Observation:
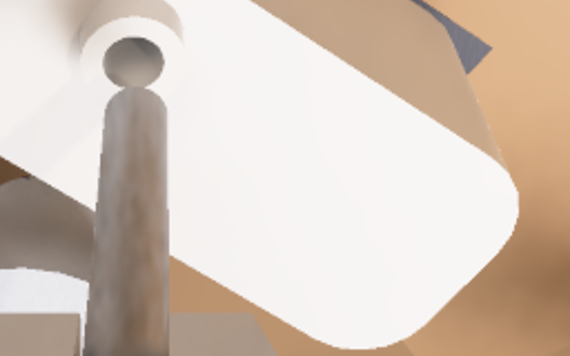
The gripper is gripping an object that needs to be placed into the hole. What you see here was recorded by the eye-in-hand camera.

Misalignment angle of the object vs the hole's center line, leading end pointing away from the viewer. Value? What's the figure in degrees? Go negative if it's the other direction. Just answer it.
9
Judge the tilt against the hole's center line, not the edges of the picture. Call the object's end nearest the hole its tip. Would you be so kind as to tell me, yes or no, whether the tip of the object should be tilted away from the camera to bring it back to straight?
No
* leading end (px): [136, 116]
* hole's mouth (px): [133, 63]
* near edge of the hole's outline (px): [132, 36]
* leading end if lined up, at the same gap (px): [136, 116]
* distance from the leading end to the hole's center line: 0.0 mm
